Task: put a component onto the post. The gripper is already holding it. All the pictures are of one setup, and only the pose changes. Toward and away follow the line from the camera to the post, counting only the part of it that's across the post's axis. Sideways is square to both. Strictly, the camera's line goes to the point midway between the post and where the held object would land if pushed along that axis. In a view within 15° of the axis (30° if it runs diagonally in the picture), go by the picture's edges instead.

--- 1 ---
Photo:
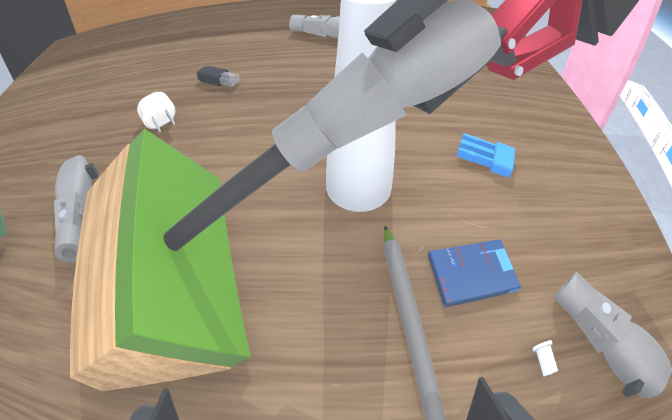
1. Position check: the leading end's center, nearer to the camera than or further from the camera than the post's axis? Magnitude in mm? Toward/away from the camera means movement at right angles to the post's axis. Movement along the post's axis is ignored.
0.0 mm
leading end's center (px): (288, 150)
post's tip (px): (284, 153)
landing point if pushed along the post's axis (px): (284, 153)
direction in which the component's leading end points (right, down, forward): [-0.81, 0.53, 0.25]

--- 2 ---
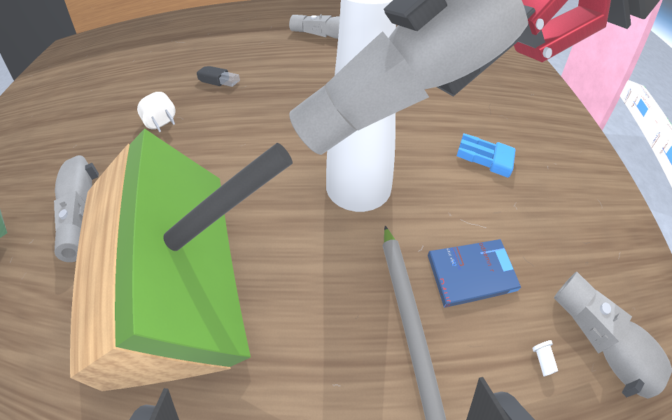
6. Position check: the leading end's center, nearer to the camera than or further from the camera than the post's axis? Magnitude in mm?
0.9 mm nearer
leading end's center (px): (306, 132)
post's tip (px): (284, 153)
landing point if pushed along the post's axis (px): (281, 150)
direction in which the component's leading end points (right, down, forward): [-0.80, 0.49, 0.35]

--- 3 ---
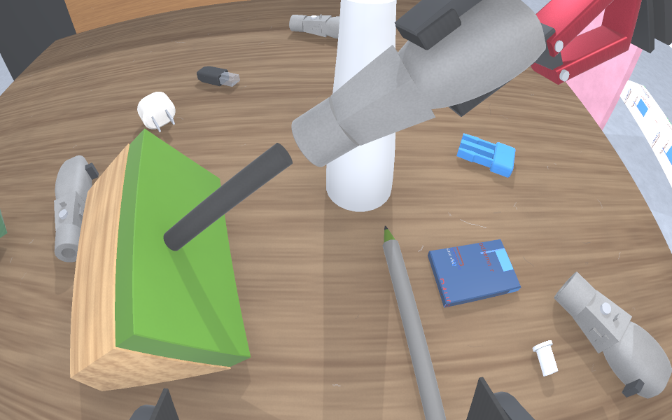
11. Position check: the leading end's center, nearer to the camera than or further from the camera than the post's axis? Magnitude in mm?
3.7 mm nearer
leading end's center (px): (308, 143)
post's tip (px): (284, 153)
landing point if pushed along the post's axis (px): (285, 159)
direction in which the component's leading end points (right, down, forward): [-0.82, 0.42, 0.39]

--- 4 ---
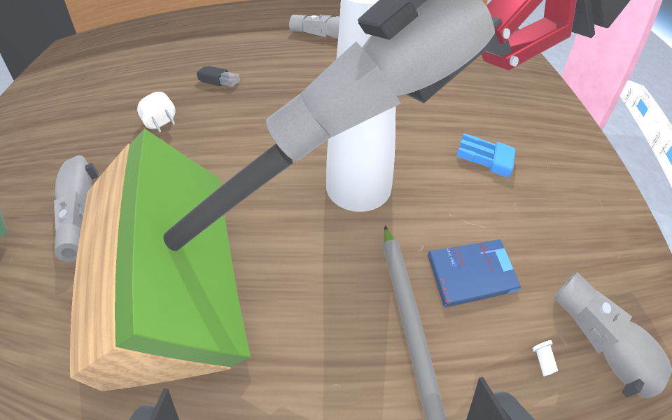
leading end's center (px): (282, 139)
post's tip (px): (284, 153)
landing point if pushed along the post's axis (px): (277, 143)
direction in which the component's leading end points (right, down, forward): [-0.81, 0.53, 0.25]

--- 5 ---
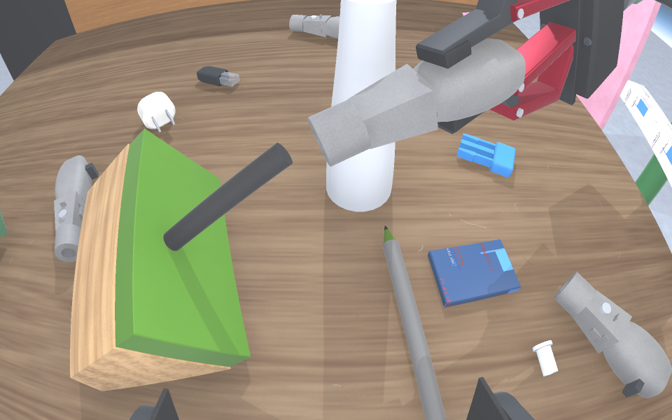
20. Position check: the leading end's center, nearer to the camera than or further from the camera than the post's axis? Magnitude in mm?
2.3 mm nearer
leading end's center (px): (318, 142)
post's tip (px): (284, 153)
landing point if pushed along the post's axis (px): (289, 163)
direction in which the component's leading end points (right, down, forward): [-0.90, 0.43, -0.02]

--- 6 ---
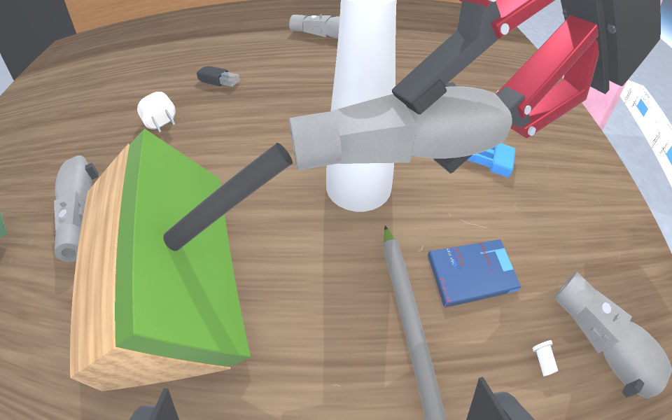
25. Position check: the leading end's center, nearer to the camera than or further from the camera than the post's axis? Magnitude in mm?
1.0 mm nearer
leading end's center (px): (293, 144)
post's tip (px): (284, 153)
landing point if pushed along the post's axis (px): (282, 152)
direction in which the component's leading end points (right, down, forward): [-0.98, 0.18, -0.12]

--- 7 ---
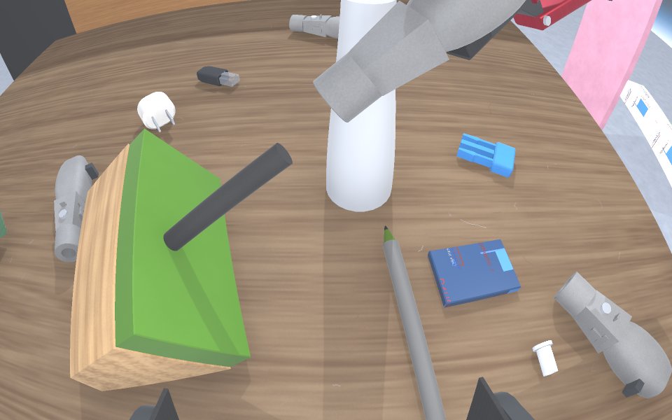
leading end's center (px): (330, 102)
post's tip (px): (284, 153)
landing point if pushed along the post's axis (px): (276, 141)
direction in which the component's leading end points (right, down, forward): [-0.77, 0.57, 0.28]

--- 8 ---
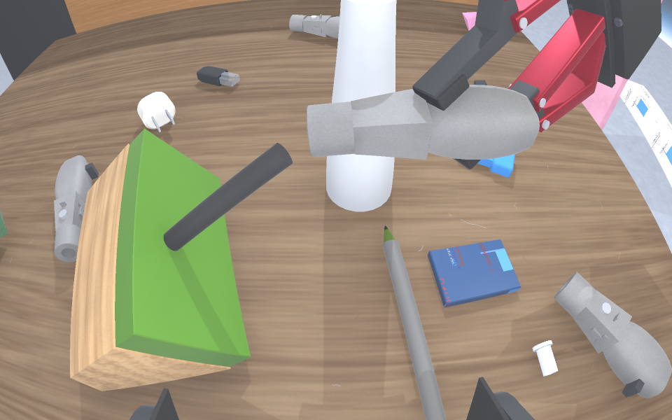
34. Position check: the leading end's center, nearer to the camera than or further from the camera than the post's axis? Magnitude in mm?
3.4 mm further
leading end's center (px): (310, 131)
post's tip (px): (284, 153)
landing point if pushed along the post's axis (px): (284, 149)
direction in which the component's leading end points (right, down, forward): [-1.00, 0.07, 0.05]
